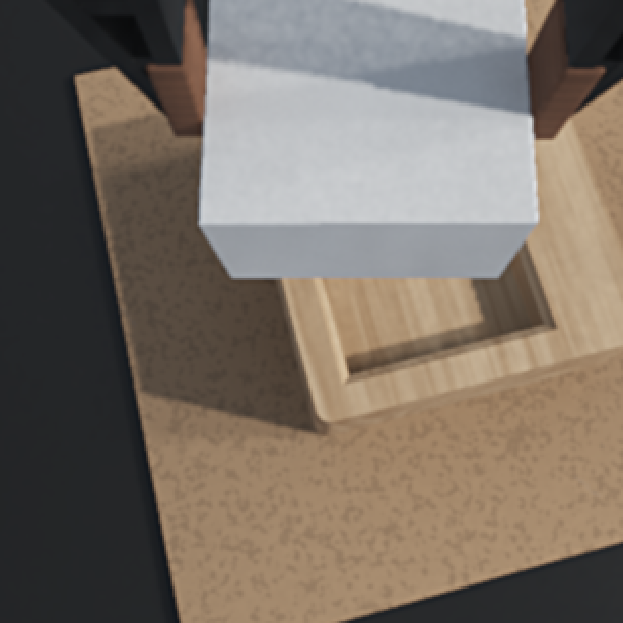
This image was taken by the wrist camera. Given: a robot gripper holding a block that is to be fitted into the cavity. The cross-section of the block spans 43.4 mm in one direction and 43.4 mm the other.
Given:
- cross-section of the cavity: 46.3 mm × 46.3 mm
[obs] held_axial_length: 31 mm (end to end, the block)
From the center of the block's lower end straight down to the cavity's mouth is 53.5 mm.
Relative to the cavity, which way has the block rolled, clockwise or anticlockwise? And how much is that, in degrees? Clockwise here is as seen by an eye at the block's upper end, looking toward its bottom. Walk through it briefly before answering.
Across its bottom, its midline runs from (236, 155) to (491, 153)
Matched to the cavity, that would run from (240, 186) to (485, 121)
So it's rolled about 15° clockwise
Final answer: clockwise, 15 deg
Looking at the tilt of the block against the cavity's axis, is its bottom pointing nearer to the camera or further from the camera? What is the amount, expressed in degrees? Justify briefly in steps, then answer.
If it were straight, the block would be seen about 25° from end-on
It's seen about 22° from end-on
Its upper end leans 25 - 22 = 3° nearer to the camera, so its bottom points further from the camera
Final answer: further, 3 deg
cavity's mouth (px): (418, 252)
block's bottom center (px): (363, 154)
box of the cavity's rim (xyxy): [297, 142, 546, 374]
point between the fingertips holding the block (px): (363, 104)
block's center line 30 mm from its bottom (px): (365, 72)
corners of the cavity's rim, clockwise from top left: (297, 186), (481, 142), (546, 322), (349, 374)
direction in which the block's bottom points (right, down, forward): [0.06, 0.27, 0.96]
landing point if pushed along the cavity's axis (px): (347, 251)
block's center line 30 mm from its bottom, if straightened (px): (378, 61)
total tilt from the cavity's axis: 5 deg
